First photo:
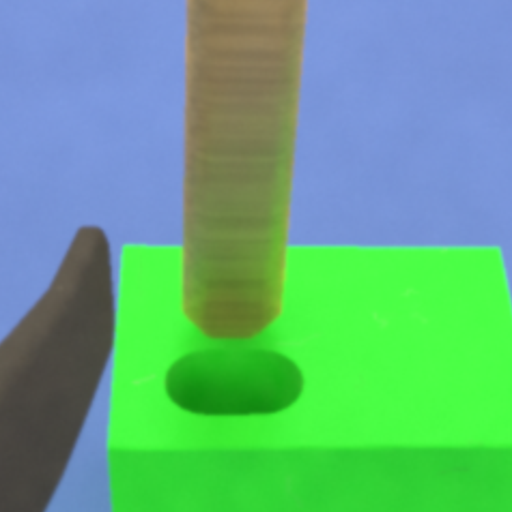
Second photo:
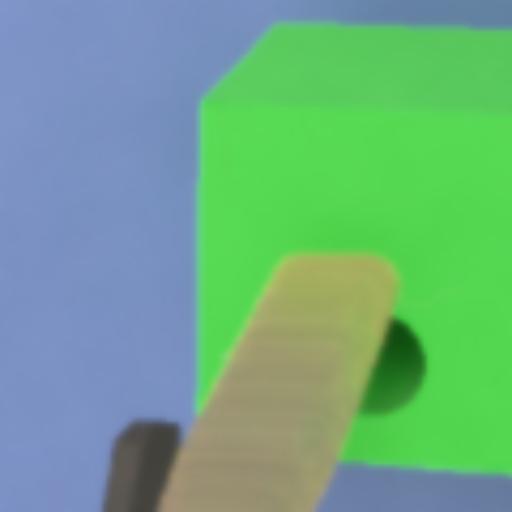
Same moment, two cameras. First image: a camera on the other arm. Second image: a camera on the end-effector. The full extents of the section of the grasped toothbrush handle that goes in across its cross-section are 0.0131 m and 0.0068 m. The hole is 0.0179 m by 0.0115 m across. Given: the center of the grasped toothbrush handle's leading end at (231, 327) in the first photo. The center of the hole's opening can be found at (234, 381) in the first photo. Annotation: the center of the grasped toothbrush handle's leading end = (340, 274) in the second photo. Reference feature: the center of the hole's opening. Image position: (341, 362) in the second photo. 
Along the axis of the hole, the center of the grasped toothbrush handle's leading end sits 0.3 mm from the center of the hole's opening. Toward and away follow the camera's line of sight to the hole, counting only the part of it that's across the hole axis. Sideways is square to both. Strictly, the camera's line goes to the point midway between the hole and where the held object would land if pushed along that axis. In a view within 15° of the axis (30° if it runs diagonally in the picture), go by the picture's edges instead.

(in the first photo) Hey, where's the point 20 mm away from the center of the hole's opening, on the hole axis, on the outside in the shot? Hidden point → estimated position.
(235, 266)
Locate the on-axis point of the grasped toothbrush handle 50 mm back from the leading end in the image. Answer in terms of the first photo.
(246, 9)
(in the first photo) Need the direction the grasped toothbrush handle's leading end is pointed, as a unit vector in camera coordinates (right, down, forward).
[-0.09, 0.72, 0.69]
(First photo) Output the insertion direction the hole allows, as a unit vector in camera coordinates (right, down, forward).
[-0.07, 0.73, 0.68]
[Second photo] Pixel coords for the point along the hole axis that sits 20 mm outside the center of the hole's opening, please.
(308, 424)
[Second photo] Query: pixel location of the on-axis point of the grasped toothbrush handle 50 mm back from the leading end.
(262, 447)
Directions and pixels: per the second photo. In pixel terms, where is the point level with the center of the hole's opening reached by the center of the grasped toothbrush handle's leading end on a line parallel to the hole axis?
(340, 273)
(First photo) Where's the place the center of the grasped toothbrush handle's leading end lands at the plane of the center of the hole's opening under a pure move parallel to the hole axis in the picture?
(231, 329)
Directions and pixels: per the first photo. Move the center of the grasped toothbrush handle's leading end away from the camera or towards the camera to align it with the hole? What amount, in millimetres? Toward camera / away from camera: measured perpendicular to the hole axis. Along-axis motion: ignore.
Towards, 9.5 mm
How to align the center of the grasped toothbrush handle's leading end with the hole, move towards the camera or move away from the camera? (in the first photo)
Towards
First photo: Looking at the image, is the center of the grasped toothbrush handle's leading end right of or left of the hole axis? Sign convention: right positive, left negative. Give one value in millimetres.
-0.5
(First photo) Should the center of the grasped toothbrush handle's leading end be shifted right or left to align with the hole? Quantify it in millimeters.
Right, 0.5 mm
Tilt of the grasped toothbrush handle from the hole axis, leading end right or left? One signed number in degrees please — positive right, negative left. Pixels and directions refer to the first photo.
-2
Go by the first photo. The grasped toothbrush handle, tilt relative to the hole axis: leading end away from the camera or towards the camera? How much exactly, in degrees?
Away, 1°
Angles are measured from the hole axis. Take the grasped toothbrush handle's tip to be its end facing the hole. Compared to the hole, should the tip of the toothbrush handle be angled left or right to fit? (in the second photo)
Right.
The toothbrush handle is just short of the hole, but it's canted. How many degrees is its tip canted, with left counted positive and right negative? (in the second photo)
+2°
